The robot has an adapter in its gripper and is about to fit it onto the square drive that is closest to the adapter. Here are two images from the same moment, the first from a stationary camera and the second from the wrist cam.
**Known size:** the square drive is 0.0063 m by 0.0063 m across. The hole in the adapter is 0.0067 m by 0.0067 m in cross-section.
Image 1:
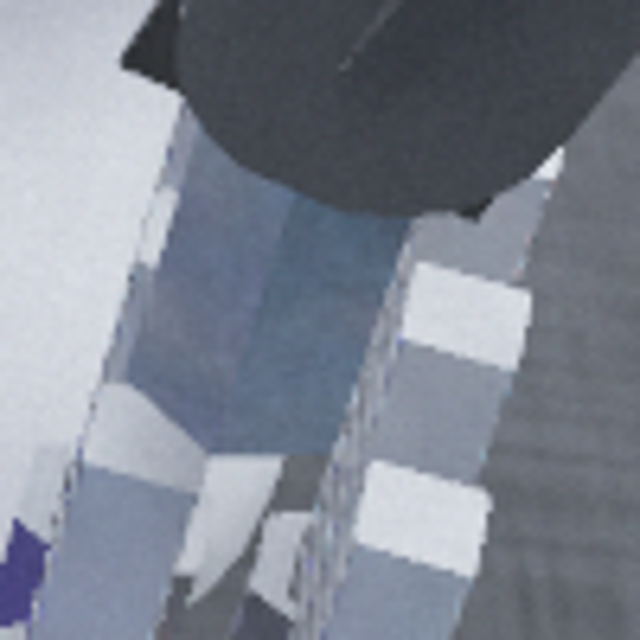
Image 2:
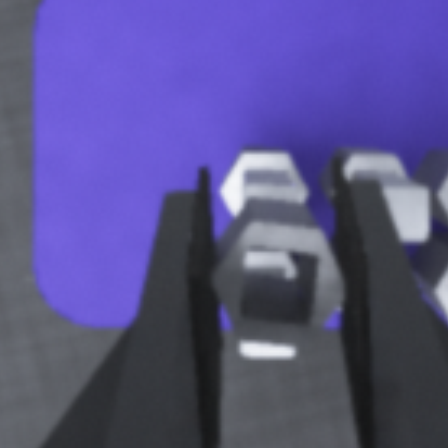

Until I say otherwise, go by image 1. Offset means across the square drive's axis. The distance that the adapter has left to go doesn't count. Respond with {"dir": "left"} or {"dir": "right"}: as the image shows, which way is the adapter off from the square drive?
{"dir": "right"}
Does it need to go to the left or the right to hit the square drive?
left
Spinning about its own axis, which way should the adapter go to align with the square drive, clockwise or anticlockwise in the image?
It should go anticlockwise.
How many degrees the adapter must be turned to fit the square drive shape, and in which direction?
6° counterclockwise
